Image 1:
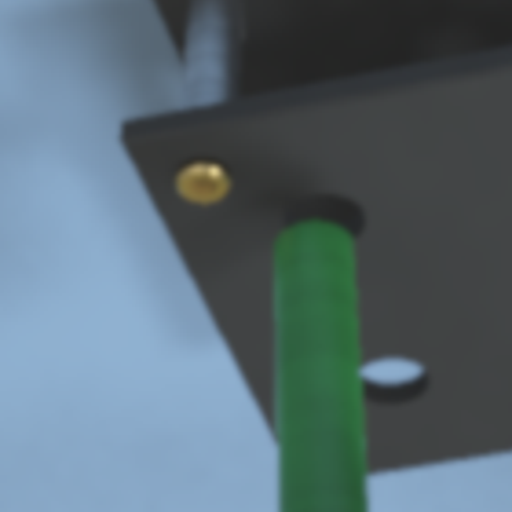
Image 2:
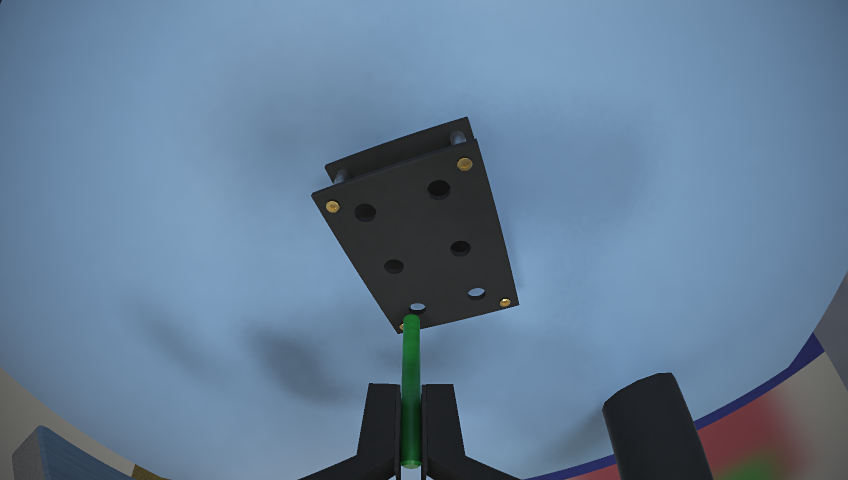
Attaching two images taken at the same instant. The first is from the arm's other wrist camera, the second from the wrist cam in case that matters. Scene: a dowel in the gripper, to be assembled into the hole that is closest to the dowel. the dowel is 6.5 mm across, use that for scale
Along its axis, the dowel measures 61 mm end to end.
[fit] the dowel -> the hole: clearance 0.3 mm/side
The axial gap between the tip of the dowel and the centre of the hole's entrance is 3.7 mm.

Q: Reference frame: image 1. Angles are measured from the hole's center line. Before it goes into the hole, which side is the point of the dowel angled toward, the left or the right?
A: It's angled toward the left.

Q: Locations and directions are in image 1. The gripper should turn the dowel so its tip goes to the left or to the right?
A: So the tip goes to the right.

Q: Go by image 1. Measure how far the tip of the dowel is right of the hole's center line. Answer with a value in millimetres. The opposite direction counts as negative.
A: -0.9

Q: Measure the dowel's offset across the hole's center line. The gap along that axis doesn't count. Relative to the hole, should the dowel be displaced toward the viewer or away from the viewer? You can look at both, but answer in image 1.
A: Away from the viewer

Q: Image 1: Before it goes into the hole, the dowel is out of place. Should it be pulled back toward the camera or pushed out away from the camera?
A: Pushed out
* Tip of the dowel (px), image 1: (313, 238)
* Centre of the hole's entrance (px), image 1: (324, 221)
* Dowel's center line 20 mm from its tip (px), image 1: (321, 454)
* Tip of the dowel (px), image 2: (411, 318)
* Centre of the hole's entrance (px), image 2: (417, 309)
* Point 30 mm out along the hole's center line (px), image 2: (417, 373)
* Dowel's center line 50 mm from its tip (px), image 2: (410, 435)
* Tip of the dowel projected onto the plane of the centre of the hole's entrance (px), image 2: (411, 310)
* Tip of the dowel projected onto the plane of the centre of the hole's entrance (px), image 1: (313, 203)
